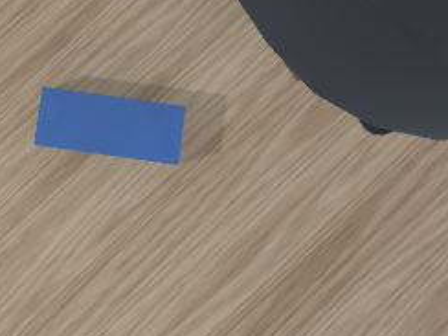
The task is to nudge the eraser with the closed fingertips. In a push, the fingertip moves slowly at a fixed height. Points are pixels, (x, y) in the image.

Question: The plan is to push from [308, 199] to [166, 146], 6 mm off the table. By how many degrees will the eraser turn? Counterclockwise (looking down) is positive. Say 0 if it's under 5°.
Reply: 0
